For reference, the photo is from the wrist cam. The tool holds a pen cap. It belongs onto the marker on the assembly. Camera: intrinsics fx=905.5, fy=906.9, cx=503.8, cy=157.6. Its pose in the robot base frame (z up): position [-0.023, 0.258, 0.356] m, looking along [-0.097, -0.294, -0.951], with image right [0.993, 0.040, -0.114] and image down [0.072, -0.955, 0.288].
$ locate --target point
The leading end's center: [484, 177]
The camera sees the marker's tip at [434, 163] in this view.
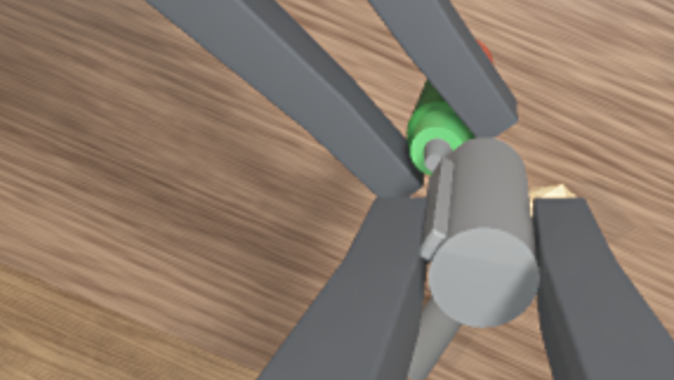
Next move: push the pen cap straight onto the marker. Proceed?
No. Swing the pen cap's back end 3° to the left and 3° away from the viewer, pivoting on its leading end. Move the pen cap 11 mm to the left. Then slide it straight on.
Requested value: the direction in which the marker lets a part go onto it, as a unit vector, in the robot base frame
[-0.08, 0.08, -0.99]
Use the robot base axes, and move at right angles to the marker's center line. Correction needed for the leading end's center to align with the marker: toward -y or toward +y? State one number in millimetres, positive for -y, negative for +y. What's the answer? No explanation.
-2
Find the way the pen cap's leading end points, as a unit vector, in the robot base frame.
[-0.14, 0.04, -0.99]
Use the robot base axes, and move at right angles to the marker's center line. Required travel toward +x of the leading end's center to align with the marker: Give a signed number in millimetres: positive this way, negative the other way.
-10
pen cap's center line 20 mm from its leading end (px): [484, 215]
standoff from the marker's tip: 1 mm
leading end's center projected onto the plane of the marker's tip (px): [484, 176]
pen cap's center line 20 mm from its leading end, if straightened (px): [477, 219]
